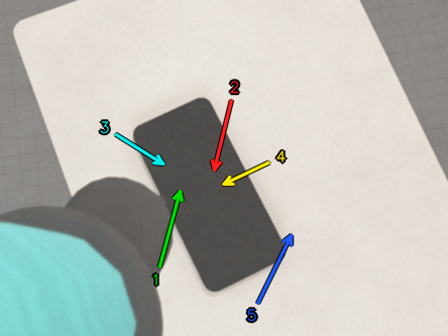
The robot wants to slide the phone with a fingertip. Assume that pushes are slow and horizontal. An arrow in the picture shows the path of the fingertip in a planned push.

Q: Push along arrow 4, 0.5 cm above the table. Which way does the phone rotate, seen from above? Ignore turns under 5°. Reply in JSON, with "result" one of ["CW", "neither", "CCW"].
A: {"result": "neither"}
